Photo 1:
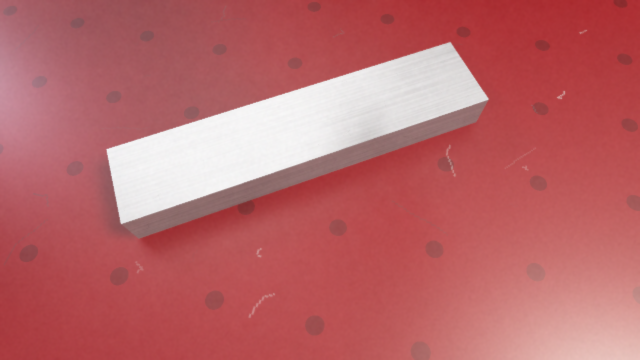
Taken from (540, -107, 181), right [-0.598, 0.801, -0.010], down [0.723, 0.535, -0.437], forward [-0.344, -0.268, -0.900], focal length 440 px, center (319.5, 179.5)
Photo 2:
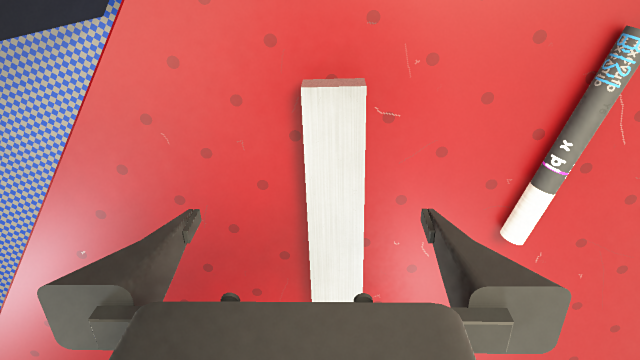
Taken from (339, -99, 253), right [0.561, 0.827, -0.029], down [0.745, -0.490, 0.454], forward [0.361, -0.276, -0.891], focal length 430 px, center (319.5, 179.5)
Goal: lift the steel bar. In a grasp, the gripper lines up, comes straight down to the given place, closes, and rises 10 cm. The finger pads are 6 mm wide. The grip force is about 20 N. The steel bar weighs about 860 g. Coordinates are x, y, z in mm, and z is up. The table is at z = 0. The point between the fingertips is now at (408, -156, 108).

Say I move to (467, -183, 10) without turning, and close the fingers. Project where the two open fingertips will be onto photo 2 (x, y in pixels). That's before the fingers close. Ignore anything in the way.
(269, 218) and (400, 218)

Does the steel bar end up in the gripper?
Yes.
